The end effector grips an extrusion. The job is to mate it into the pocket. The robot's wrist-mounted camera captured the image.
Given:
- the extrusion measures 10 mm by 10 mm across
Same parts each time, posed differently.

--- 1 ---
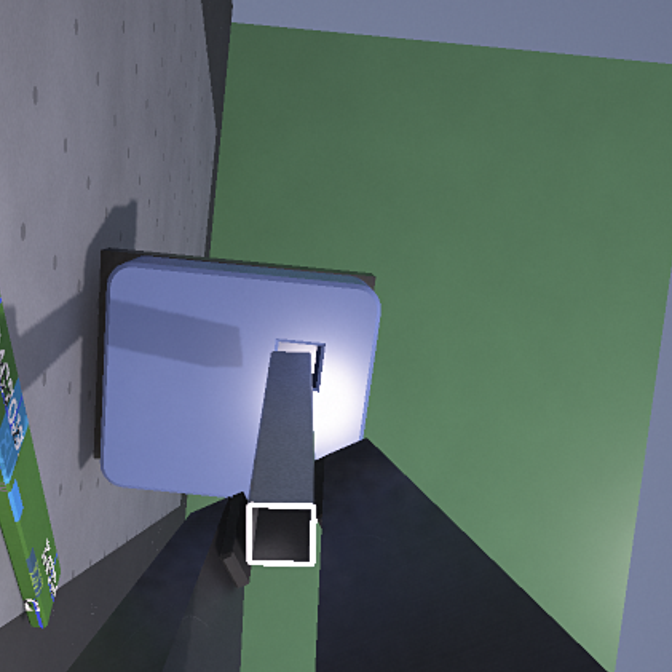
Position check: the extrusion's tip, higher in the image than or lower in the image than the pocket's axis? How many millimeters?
Higher, 0.4 mm
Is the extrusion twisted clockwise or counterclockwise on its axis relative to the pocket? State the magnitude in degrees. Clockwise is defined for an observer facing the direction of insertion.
Counterclockwise, 5°
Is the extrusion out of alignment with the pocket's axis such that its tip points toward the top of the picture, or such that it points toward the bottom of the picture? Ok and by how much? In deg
Up, 3°
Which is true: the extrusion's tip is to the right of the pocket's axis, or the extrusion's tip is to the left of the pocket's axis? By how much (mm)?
Left, 2.0 mm
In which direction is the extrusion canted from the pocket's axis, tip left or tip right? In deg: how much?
Right, 1°

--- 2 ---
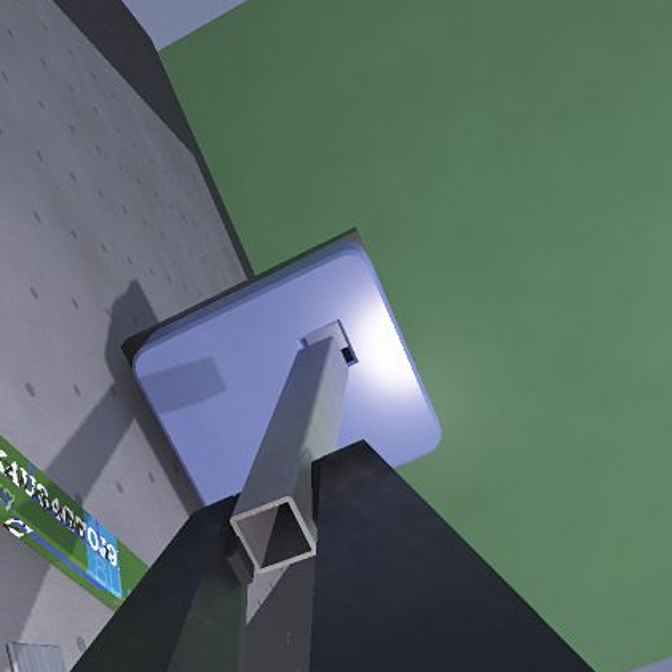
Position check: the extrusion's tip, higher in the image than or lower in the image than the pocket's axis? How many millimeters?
Higher, 1.4 mm
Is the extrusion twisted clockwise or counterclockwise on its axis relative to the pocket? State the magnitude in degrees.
0°
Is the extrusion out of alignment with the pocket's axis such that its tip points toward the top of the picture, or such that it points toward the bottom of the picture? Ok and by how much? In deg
Up, 2°
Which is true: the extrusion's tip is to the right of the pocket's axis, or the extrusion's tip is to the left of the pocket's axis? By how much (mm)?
Left, 1.3 mm
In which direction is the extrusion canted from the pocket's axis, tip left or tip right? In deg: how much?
Right, 5°

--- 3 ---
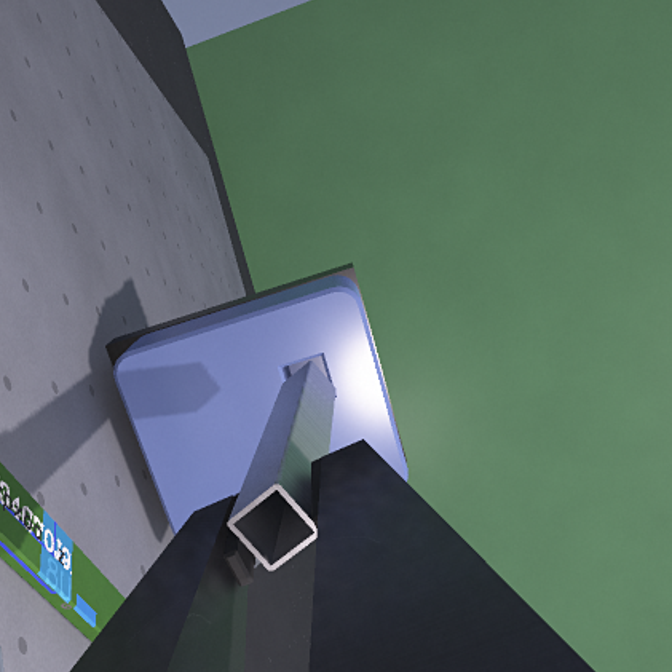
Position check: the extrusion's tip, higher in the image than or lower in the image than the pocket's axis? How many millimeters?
Higher, 2.8 mm
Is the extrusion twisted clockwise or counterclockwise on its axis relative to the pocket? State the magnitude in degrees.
Counterclockwise, 24°
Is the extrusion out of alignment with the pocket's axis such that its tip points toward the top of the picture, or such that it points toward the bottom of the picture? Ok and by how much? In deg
Down, 2°
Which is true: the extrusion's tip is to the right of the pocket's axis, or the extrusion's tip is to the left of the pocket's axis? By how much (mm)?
Right, 0.7 mm
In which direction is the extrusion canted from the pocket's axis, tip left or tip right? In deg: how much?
Right, 2°

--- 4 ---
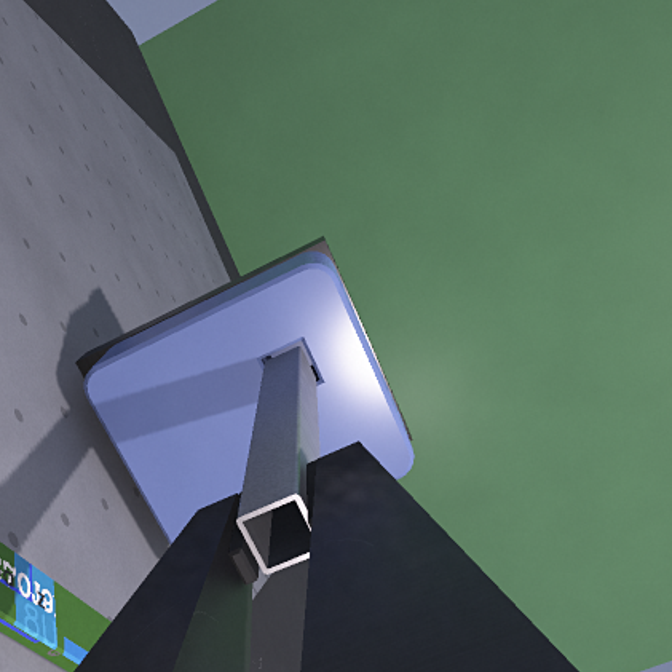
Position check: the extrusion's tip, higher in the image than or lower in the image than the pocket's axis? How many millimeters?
0.0 mm
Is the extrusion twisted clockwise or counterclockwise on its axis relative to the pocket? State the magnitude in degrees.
0°
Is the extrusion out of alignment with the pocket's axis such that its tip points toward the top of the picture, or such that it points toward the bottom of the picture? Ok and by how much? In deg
0°
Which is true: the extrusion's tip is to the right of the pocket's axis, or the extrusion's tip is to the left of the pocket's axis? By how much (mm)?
0.0 mm
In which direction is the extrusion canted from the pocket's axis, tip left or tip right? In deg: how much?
0°

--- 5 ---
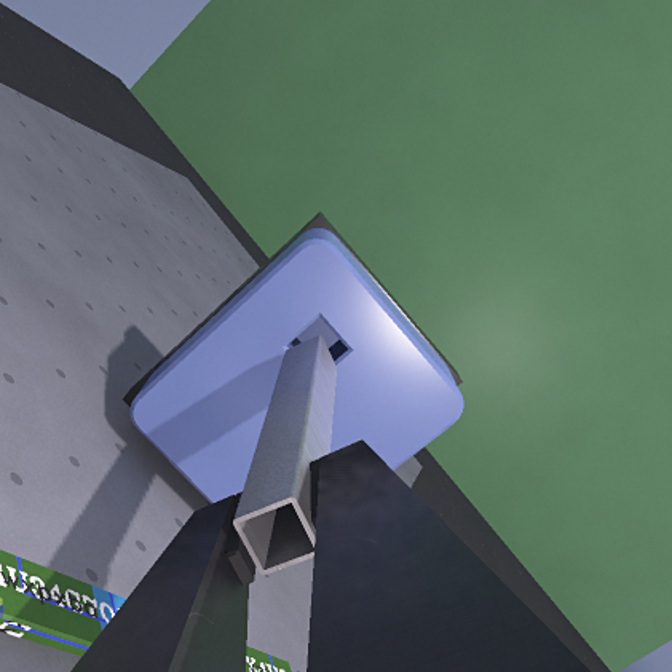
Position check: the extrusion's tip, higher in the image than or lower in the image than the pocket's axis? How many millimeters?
Lower, 1.5 mm
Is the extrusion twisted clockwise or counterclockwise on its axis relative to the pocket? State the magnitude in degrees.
Clockwise, 17°
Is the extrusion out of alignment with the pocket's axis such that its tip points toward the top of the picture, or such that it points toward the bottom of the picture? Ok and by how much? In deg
Up, 1°
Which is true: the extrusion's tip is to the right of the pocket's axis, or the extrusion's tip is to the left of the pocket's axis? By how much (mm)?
Left, 1.4 mm
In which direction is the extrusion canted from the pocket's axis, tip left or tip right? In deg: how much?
Right, 2°

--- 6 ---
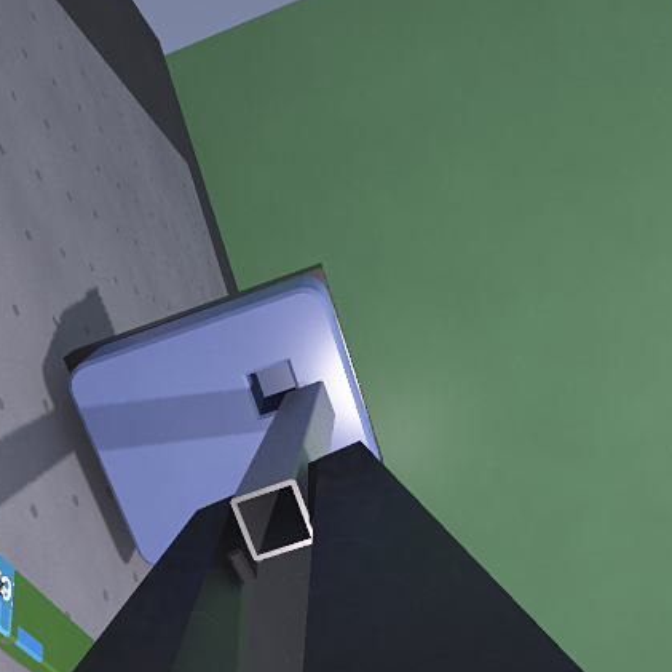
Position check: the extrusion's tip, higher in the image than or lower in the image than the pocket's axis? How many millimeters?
Lower, 3.1 mm
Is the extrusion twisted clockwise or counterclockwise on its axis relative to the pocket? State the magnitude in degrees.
Counterclockwise, 2°
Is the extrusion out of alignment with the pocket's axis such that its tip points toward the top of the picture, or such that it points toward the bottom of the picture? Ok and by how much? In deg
Down, 5°
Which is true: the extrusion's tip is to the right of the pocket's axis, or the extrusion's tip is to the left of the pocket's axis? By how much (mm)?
Right, 9.5 mm
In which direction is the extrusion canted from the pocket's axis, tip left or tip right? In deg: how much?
Right, 3°

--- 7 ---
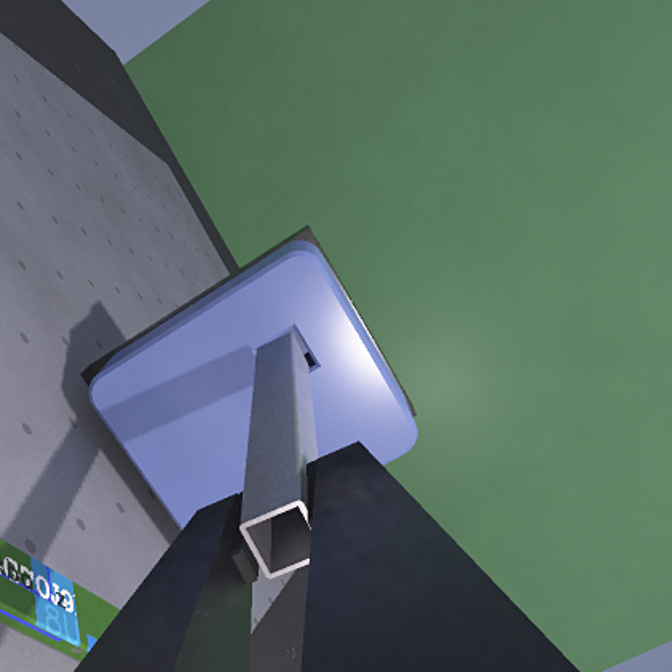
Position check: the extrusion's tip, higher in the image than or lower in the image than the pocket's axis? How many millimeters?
Higher, 1.7 mm
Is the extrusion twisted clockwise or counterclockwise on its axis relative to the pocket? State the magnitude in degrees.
Clockwise, 6°
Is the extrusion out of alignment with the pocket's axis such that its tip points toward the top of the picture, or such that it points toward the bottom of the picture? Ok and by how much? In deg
Up, 3°
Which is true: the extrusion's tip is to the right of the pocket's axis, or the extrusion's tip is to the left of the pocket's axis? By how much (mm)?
Left, 0.8 mm
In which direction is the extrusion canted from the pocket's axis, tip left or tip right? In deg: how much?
Left, 2°

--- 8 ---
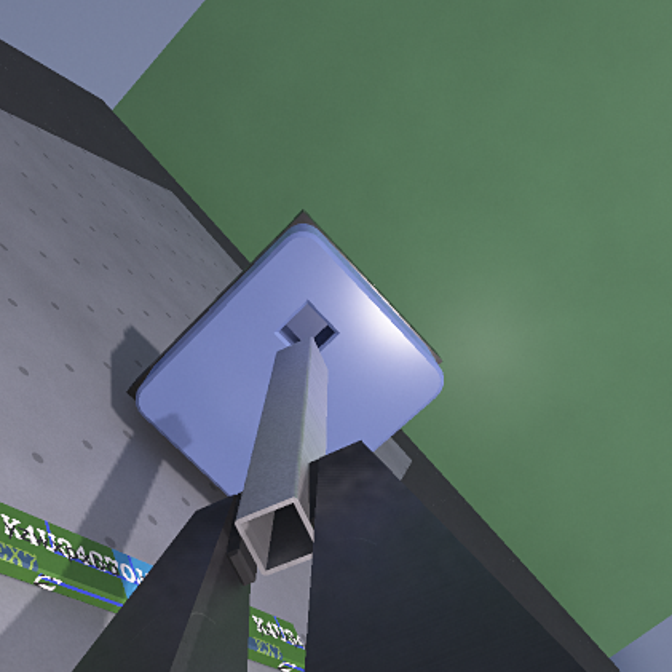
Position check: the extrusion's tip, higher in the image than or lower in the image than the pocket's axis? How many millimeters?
Lower, 2.0 mm
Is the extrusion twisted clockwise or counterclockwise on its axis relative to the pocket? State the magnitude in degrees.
Clockwise, 19°
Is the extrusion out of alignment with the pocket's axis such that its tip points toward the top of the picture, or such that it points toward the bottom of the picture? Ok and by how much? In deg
Up, 2°
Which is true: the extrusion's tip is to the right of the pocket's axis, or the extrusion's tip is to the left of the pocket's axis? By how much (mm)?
Left, 1.1 mm
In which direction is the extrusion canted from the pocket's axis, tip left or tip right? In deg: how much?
Right, 2°
